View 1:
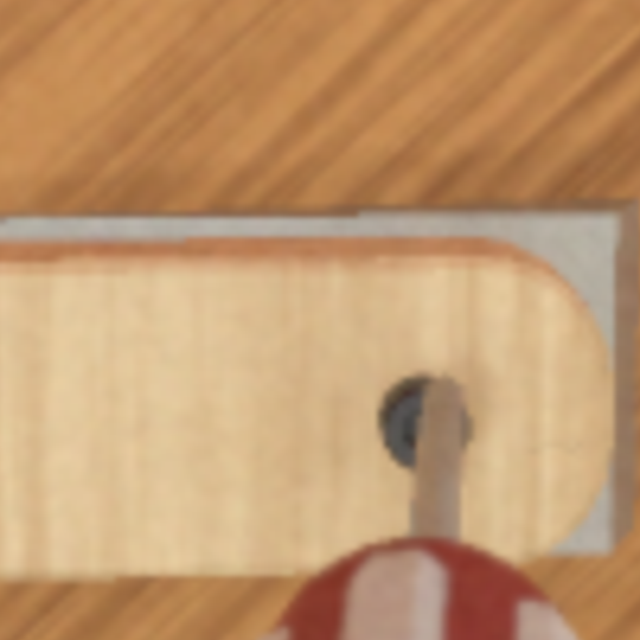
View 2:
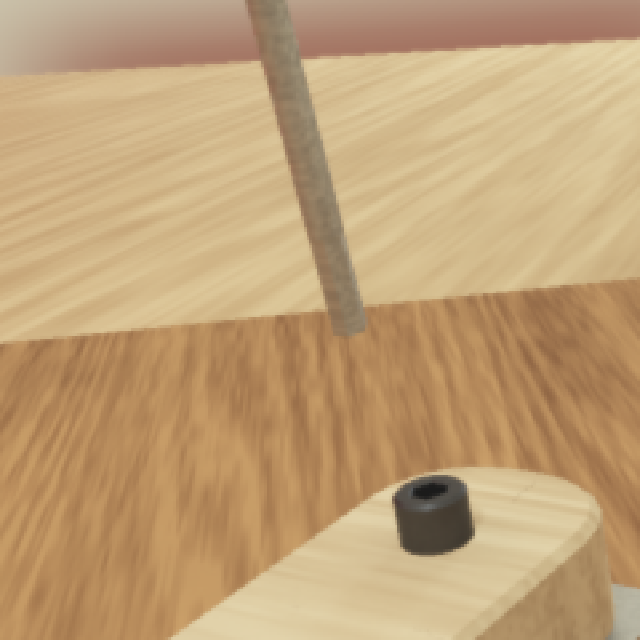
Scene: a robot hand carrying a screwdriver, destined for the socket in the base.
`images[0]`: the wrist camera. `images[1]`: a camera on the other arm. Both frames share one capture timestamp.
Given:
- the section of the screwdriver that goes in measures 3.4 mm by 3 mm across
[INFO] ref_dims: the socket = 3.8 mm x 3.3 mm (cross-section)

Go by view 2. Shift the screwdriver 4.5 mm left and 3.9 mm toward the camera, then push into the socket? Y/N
No. That move goes the wrong way. Swing the screwdriver's rear end 3 degrees right and 5 degrees away from the camera, pivoting on its leading end. Shift the screwdriver 4.5 mm right and 3.9 mm toward the camera. Then push it straight in.
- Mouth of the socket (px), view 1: [427, 430]
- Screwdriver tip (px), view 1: [444, 395]
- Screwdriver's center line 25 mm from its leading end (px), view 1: [438, 469]
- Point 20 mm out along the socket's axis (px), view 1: [450, 483]
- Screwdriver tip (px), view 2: [351, 330]
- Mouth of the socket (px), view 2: [428, 489]
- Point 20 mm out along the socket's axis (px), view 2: [394, 292]
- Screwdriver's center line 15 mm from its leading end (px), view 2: [313, 183]
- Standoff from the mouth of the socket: 15.8 mm
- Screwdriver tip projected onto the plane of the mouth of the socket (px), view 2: [379, 481]
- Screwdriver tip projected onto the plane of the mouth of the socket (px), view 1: [426, 358]

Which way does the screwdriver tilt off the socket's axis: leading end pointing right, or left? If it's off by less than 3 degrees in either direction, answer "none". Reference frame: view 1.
Right

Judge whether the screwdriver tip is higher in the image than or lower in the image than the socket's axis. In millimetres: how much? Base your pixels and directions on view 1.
Higher, 6.0 mm

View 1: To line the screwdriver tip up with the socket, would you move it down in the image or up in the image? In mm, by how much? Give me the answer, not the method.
Down, 6.0 mm
